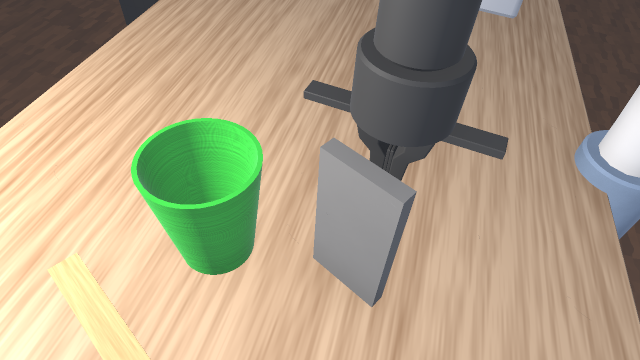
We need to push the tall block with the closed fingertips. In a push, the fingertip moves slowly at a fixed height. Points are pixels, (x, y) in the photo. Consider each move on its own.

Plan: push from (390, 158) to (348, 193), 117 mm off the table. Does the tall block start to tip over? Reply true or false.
true

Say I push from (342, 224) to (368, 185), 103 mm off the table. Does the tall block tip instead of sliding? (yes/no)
yes

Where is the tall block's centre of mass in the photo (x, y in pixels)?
(354, 231)
